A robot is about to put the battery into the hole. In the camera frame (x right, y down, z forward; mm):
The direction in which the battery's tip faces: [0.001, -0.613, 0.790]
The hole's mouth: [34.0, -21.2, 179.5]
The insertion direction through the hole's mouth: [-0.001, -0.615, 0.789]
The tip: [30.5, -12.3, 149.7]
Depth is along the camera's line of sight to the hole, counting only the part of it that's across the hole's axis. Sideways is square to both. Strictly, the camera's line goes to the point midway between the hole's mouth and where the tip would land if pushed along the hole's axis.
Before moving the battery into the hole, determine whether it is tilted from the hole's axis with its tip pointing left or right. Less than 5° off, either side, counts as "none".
none

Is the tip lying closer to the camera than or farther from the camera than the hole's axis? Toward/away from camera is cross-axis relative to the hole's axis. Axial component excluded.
closer

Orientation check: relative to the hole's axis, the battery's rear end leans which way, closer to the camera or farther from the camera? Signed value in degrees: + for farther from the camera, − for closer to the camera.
0
